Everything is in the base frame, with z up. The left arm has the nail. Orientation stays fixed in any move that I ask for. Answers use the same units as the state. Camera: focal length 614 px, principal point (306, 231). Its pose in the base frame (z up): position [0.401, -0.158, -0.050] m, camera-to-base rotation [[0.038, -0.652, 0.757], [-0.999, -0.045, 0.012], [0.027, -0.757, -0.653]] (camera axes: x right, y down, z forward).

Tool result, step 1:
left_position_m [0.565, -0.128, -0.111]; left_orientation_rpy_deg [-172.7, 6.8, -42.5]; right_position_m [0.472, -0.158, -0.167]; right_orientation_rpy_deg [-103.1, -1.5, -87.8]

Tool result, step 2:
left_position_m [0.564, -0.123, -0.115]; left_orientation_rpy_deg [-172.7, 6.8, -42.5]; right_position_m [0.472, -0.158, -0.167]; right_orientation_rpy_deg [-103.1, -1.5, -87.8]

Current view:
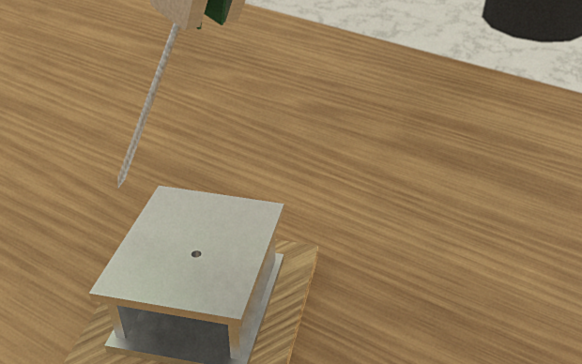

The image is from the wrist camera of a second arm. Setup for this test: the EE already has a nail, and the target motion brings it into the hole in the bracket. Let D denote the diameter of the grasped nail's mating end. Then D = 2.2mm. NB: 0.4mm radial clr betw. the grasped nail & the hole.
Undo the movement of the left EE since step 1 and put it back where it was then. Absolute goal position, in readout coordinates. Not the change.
[0.565, -0.128, -0.111]
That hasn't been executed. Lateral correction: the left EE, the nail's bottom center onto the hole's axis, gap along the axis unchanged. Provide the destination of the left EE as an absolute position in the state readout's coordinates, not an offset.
[0.549, -0.148, -0.115]
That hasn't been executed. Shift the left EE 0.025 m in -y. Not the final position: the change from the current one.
[0.000, -0.025, 0.000]
